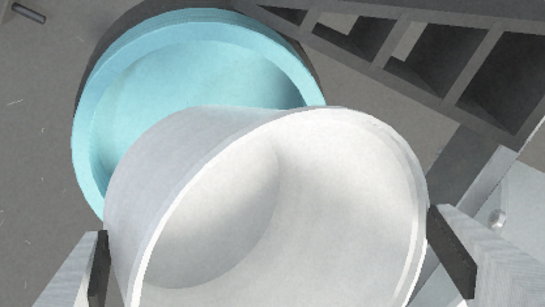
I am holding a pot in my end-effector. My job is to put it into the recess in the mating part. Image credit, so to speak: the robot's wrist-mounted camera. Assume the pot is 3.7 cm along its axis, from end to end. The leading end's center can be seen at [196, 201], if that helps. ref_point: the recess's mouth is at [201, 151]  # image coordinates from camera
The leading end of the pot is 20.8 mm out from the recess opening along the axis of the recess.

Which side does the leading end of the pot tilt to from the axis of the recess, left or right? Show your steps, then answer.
Leading end at [196, 201]
30 mm back along its center line: [273, 263]
If it were straight, that would be at [201, 275]
The difference has a component of 73.3 px right
At about 5.39 px/mm, that's 73.3 / 5.39 = 13.6 mm
Its back end leans asin(13.6 / 30) = 27° that way, so its leading end points left
So: Left
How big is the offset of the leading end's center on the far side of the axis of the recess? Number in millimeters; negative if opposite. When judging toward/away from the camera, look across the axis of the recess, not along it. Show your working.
Leading end at [196, 201], recess at [201, 151]
Gap along the axis ≈ 20.8 mm
Pushed straight in, it lands at [194, 163]
Its miss has a component of 11.1 px away from the camera
Scale that way ≈ 3.69 px/mm
Offset = 11.1 / 3.69 = 3.0 mm
So: 3.0
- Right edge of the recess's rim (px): [314, 143]
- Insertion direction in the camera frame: [0.01, -0.43, 0.90]
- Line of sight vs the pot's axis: 38 degrees
